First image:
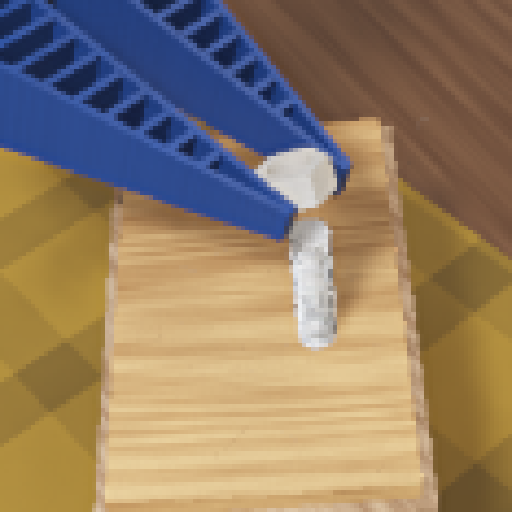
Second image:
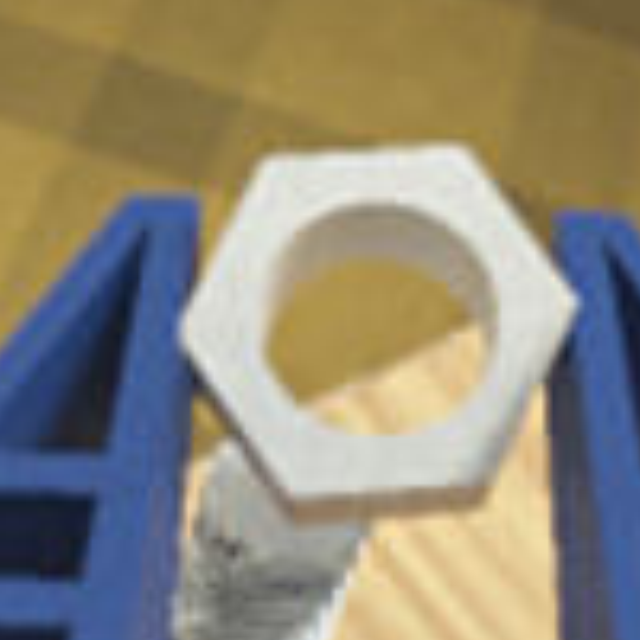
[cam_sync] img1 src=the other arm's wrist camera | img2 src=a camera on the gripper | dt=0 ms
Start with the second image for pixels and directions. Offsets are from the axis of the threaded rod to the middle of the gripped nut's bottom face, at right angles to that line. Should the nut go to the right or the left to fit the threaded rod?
It should go to the left.
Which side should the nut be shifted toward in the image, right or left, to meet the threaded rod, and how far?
Left, 1 mm
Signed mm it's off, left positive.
-1 mm
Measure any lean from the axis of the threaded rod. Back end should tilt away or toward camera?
away
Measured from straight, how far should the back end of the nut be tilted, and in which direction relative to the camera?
24.7°, away from the camera
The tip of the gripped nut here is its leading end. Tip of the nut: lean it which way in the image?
Left
